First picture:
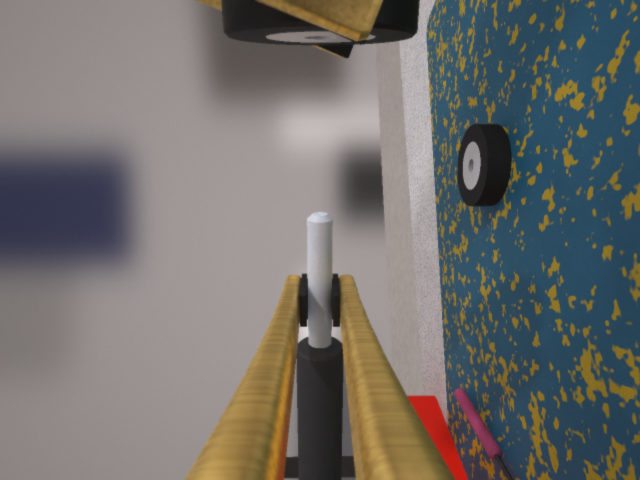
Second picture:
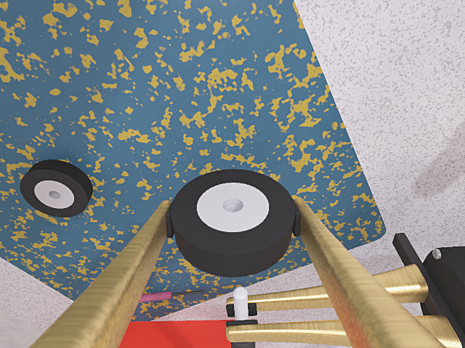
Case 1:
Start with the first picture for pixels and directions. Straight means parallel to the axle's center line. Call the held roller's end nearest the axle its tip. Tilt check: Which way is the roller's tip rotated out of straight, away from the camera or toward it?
The tip is rotated 2° away from the camera.

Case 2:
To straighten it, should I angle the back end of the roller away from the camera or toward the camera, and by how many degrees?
Away from the camera, 2 degrees

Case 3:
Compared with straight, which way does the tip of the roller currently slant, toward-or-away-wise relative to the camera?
Away from the camera

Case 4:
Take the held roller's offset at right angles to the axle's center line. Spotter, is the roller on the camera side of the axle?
No

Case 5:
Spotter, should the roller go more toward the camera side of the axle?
Yes

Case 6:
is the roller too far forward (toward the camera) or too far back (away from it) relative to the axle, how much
too far back, 1.3 mm
